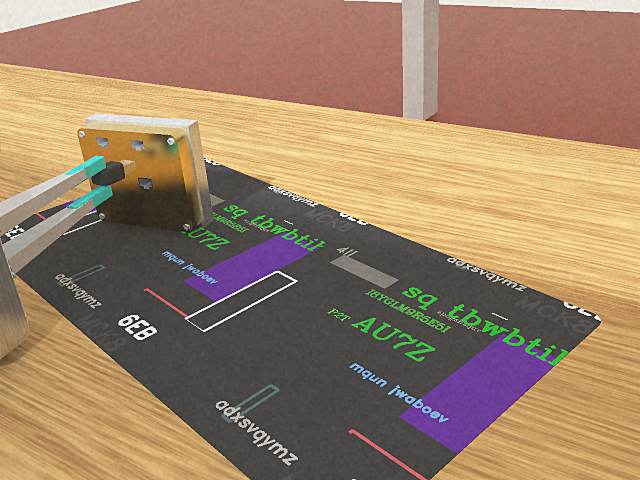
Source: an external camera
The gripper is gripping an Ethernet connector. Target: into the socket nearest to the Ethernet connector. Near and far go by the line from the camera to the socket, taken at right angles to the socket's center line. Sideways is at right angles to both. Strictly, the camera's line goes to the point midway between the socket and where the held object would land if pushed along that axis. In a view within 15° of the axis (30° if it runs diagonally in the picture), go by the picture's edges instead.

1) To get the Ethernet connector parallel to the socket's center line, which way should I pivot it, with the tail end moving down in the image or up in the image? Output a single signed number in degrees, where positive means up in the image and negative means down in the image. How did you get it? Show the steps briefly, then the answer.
Leading end at (130, 164)
30 mm back along its center line: (104, 175)
If it were straight, that would be at (108, 178)
The difference has a component of 4.5 px up in the image
At about 1.28 px/mm, that's 4.5 / 1.28 = 3.5 mm
Its tail end leans asin(3.5 / 30) = 7° that way, so its leading end points down in the image
Final answer: -7

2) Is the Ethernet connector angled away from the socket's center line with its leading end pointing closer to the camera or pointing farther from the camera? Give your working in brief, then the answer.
Leading end at (130, 164)
30 mm back along its center line: (104, 175)
If it were straight, that would be at (108, 178)
The difference has a component of 2.1 px farther from the camera
At about 0.89 px/mm, that's 2.1 / 0.89 = 2.4 mm
Its tail end leans asin(2.4 / 30) = 5° that way, so its leading end points closer to the camera
Final answer: closer

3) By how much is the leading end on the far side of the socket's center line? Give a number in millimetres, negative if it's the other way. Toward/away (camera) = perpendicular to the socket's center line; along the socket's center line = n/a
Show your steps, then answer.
Leading end at (130, 164), socket at (137, 144)
Gap along the axis ≈ 14.4 mm
Pushed straight in, it lands at (140, 157)
Its miss has a component of 5.3 px farther from the camera
Scale that way ≈ 0.88 px/mm
Offset = 5.3 / 0.88 = 6.0 mm
Final answer: 6.0

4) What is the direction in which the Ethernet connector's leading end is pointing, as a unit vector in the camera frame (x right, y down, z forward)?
[0.47, -0.39, 0.79]

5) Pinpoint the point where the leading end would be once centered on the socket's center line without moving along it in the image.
(127, 150)

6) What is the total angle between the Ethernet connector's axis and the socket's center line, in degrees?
8 degrees
